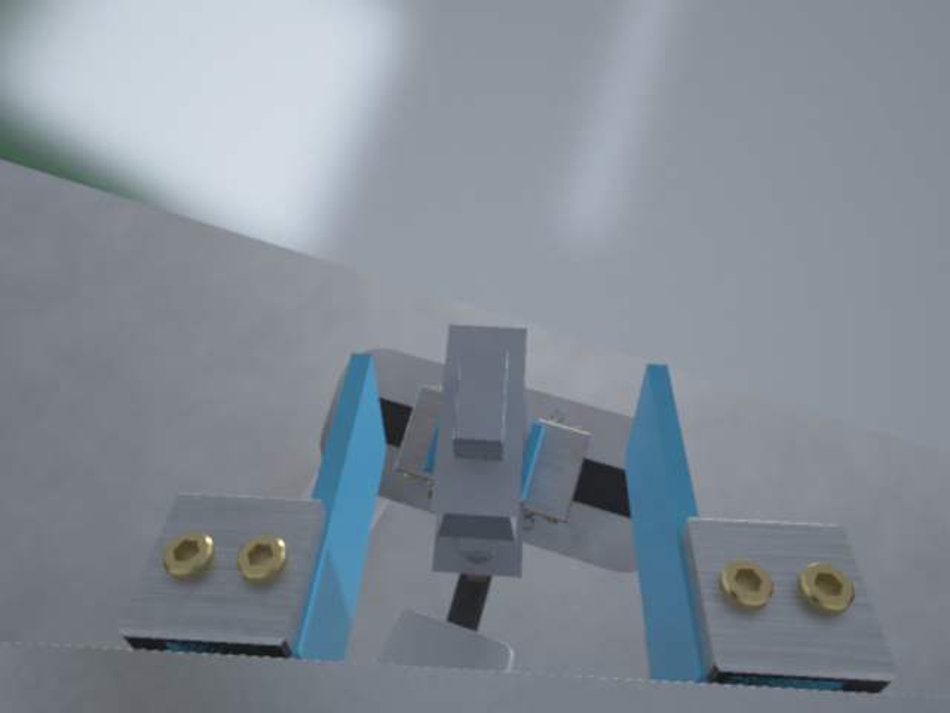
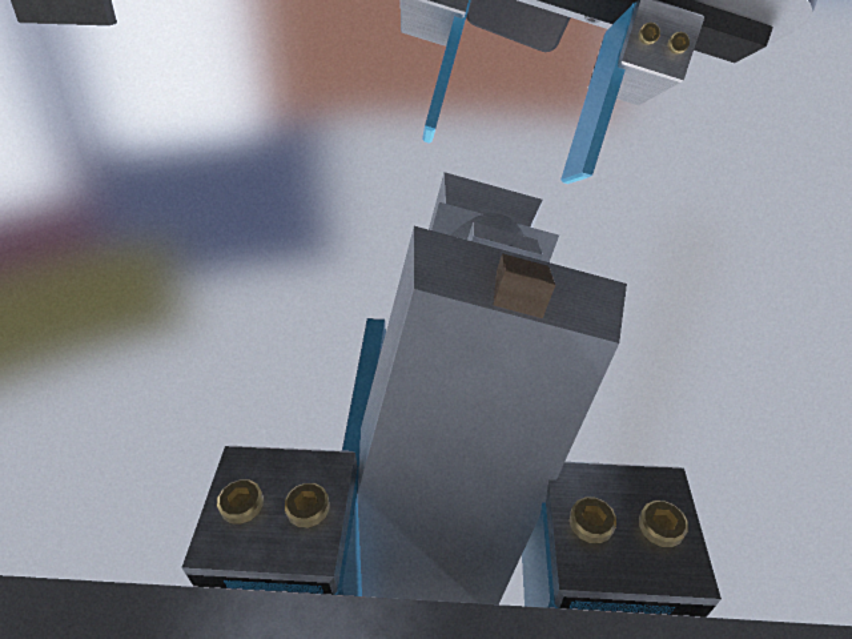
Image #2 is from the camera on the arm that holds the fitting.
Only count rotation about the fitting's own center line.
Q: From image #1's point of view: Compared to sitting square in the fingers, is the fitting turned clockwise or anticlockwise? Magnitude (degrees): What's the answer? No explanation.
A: 14.0° anticlockwise
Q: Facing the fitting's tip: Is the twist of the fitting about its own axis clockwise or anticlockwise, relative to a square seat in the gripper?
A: Anticlockwise
